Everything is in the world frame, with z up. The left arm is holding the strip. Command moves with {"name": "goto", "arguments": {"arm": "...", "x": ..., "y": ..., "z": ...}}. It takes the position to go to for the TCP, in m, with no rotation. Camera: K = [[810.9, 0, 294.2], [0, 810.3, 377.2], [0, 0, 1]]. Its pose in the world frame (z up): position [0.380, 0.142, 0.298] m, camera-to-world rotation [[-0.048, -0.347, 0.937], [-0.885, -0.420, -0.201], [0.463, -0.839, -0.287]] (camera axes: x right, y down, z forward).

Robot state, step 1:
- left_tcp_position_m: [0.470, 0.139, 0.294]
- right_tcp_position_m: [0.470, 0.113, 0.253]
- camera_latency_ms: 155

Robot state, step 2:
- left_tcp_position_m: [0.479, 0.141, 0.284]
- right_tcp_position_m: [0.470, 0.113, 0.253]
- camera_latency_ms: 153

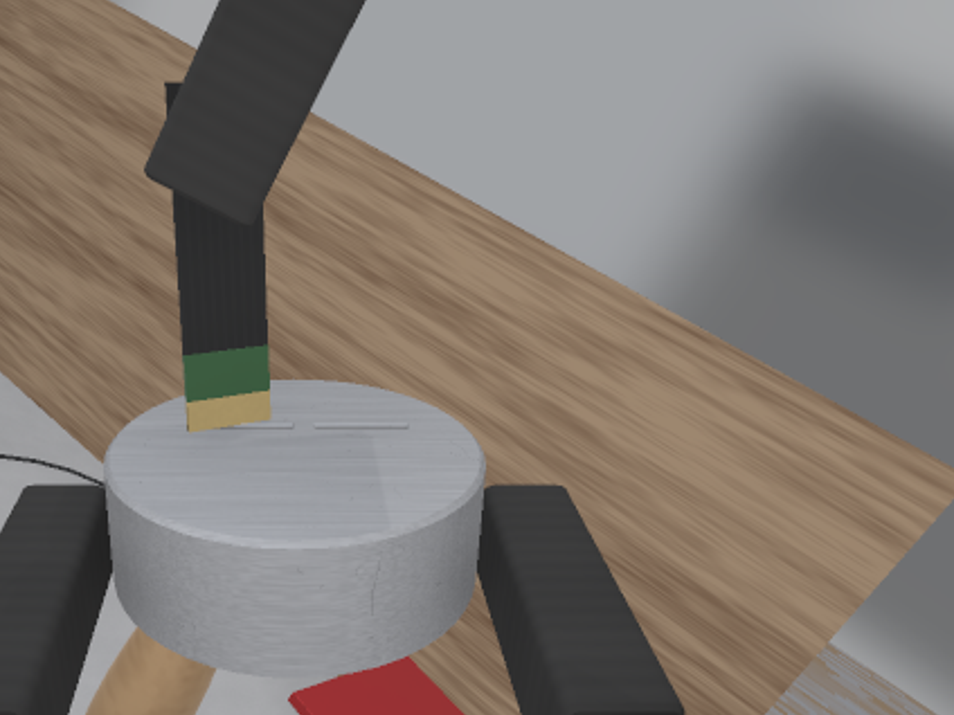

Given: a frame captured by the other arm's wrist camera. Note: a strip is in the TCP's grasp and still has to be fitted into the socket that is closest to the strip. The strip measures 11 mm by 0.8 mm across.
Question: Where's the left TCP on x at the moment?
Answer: 0.479 m
